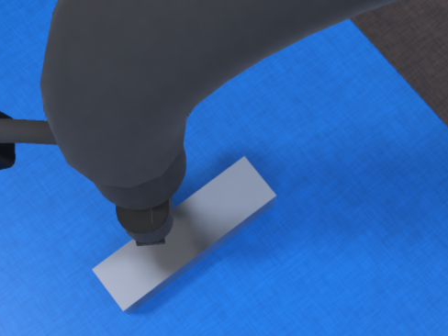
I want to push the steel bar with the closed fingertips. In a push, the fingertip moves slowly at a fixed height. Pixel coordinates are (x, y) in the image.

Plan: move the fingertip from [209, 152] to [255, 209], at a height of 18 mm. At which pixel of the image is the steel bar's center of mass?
[186, 235]

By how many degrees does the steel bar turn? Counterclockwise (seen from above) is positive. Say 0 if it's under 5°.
-27
